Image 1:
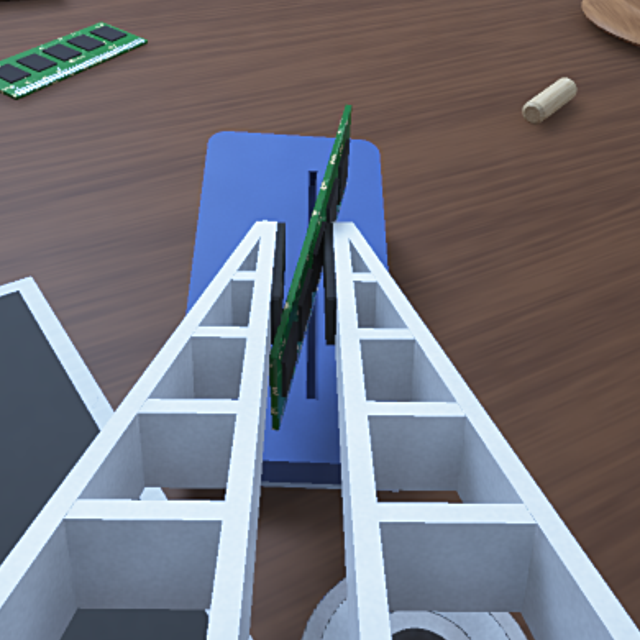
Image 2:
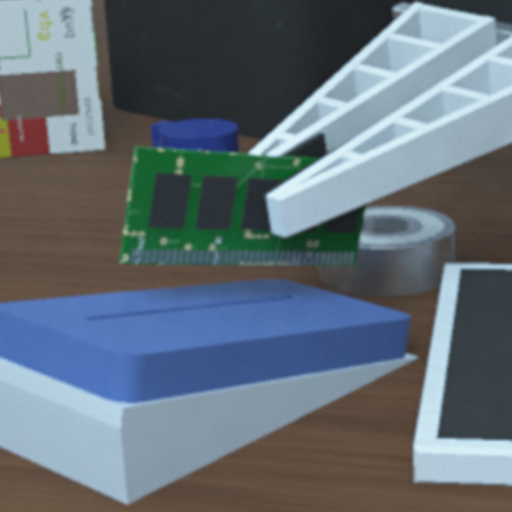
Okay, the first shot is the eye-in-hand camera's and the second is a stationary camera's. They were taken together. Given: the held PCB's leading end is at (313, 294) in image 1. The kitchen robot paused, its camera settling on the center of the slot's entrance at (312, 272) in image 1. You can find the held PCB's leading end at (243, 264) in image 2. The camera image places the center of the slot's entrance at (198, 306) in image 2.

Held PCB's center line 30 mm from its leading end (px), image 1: (315, 214)
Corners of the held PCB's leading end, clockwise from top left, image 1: (339, 190), (345, 191), (280, 425), (273, 423)
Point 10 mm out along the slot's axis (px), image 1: (315, 248)
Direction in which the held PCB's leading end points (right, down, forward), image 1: [-0.02, 0.66, 0.75]
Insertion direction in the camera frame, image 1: [-0.08, 0.66, 0.75]
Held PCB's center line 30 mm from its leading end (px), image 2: (261, 155)
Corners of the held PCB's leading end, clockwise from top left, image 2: (124, 262), (347, 264), (350, 266), (127, 264)
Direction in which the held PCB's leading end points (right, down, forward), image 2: [-0.17, 0.95, 0.27]
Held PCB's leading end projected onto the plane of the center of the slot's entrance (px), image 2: (239, 302)
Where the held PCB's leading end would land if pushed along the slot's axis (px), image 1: (310, 318)
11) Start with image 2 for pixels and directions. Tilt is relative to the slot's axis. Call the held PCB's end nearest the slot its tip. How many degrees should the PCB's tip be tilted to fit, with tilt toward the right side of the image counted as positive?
2.9°
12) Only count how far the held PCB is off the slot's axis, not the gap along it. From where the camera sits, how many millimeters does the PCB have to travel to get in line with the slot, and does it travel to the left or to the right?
10.8 mm, to the left
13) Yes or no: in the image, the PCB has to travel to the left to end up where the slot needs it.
Yes
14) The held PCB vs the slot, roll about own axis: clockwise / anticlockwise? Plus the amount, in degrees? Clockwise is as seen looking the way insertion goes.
Clockwise, 12.6°
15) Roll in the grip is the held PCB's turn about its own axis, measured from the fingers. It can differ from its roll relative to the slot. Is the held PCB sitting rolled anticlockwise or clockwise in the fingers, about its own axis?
Clockwise
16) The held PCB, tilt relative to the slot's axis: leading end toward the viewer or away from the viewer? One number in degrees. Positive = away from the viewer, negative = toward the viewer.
2.6
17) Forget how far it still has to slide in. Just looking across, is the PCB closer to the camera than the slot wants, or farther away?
farther away
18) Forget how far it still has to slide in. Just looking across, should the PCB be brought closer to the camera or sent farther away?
closer
